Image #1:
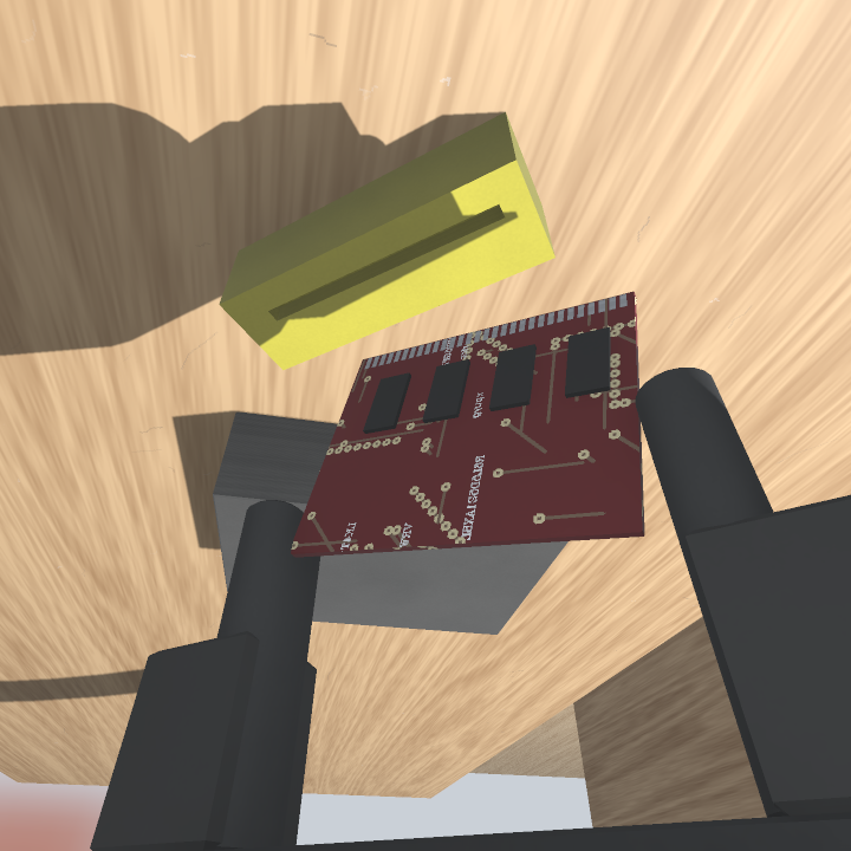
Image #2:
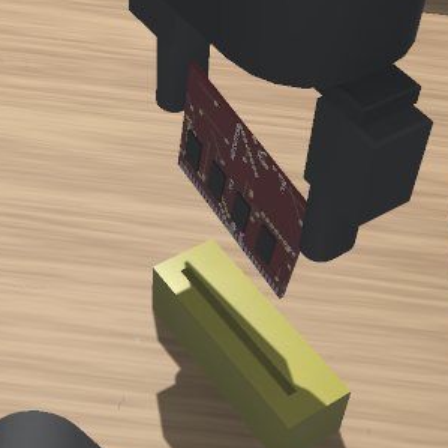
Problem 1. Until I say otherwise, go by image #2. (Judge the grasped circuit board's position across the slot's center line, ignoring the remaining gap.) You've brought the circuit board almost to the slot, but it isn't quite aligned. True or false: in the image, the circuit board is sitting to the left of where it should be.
True

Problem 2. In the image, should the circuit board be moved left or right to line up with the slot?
Right

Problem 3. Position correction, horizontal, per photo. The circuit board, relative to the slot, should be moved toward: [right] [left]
Right

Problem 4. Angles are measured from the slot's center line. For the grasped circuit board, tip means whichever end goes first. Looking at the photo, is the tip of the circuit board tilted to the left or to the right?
To the left.

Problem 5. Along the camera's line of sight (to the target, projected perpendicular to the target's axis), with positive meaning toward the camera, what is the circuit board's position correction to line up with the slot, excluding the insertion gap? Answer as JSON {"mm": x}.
{"mm": 23.2}

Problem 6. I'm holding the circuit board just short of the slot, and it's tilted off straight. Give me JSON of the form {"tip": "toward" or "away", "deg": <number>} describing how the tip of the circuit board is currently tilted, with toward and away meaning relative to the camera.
{"tip": "away", "deg": 10.9}

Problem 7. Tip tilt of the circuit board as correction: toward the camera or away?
As correction, the tip should be tilted 10.9° toward the camera.

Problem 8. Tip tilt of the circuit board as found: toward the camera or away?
As found, the tip is tilted 10.9° away from the camera.
